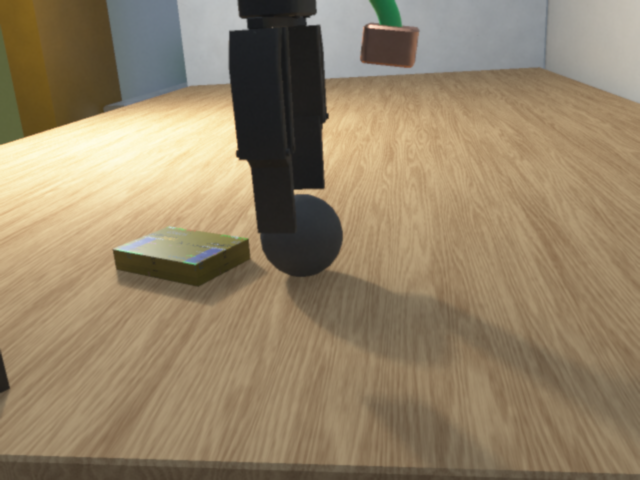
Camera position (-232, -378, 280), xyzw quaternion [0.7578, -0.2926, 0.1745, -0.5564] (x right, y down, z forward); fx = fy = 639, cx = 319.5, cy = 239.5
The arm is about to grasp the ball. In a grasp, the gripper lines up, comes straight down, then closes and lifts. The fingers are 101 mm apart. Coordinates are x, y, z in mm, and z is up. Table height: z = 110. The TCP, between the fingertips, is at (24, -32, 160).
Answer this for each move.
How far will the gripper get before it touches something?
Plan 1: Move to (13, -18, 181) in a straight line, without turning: All the way
